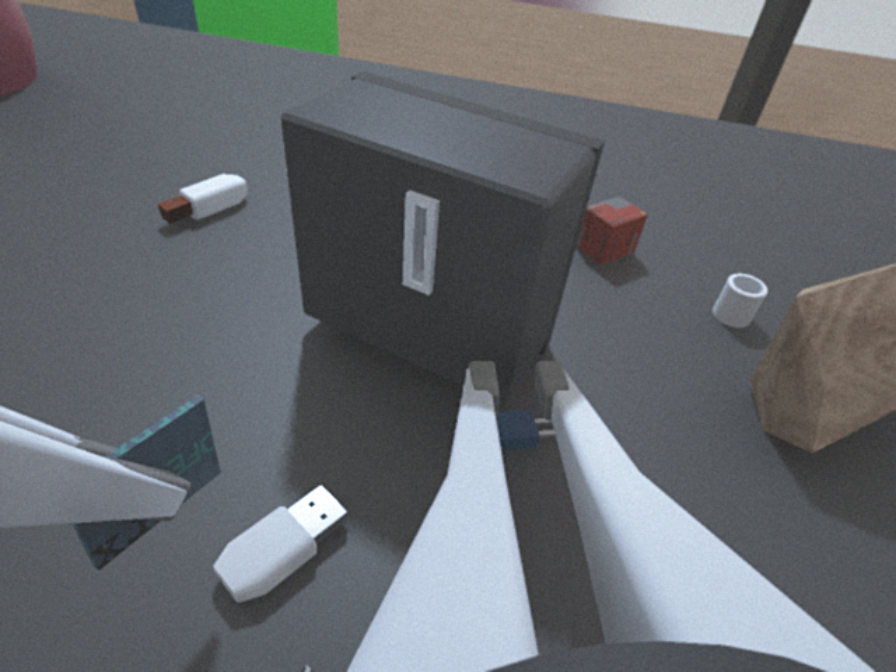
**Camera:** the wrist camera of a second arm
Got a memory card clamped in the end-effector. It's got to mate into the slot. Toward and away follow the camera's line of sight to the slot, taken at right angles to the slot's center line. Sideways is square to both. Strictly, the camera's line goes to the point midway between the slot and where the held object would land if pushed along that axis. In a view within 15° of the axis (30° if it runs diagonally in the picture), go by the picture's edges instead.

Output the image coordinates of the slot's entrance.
[417, 247]

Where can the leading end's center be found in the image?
[210, 435]

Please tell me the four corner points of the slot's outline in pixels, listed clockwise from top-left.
[414, 205], [425, 210], [421, 284], [410, 280]

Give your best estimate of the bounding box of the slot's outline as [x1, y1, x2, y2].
[410, 205, 425, 284]

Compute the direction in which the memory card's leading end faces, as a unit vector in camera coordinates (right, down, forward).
[0.52, -0.48, 0.71]

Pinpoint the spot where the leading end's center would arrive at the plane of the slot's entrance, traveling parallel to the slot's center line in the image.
[384, 276]

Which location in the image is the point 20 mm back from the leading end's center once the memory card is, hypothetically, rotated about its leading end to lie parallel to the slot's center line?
[139, 500]

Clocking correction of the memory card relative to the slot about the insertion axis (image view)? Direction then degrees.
CW 3.5 deg

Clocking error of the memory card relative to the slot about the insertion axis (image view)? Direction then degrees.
CCW 3.5 deg

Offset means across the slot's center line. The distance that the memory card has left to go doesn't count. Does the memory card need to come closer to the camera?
Yes.

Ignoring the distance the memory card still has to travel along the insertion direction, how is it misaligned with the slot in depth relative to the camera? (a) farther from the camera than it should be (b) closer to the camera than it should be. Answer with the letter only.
a

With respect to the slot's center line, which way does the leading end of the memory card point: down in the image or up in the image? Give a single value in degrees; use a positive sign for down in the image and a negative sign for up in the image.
5.9
